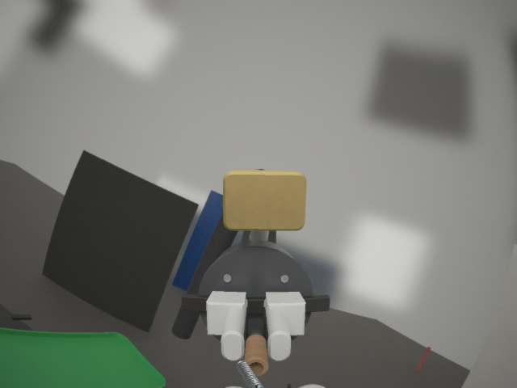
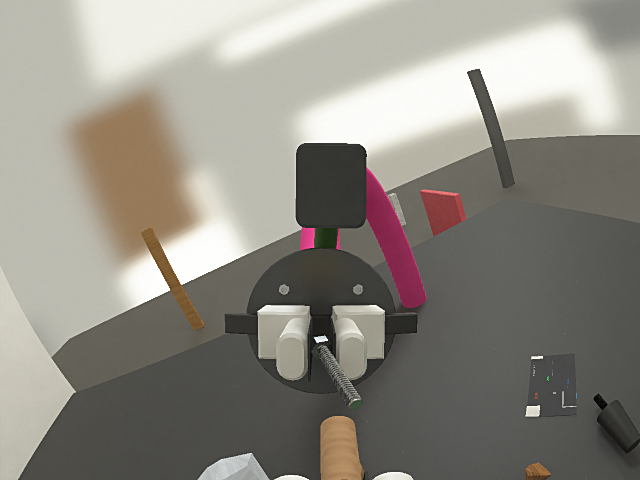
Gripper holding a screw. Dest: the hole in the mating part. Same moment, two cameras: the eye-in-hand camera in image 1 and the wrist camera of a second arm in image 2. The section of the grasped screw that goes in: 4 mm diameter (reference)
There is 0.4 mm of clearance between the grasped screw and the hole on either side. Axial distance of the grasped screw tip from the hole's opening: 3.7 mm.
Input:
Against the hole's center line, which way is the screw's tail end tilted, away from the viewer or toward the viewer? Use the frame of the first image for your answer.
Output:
toward
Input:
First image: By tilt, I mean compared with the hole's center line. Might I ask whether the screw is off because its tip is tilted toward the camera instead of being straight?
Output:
No
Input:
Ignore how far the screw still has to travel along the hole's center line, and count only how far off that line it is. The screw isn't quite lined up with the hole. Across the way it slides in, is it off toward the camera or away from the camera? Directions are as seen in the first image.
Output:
toward
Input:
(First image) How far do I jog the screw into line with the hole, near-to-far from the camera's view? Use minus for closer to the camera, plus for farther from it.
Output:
+3.3 mm
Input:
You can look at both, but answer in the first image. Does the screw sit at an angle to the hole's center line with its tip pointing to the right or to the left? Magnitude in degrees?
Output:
18° left
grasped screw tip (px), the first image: (241, 365)
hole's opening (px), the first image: (256, 367)
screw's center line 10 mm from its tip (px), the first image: (251, 381)
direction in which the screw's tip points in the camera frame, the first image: [-0.33, 0.13, 0.94]
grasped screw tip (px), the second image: (356, 405)
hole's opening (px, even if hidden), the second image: (337, 426)
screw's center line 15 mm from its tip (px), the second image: (334, 369)
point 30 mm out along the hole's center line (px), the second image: (333, 356)
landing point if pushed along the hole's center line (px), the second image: (357, 415)
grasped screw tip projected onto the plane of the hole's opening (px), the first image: (242, 359)
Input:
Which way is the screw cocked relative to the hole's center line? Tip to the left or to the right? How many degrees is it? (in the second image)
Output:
18° right
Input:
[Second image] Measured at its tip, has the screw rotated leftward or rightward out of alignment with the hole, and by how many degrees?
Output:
Rightward, 18°
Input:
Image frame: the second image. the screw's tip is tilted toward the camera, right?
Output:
no
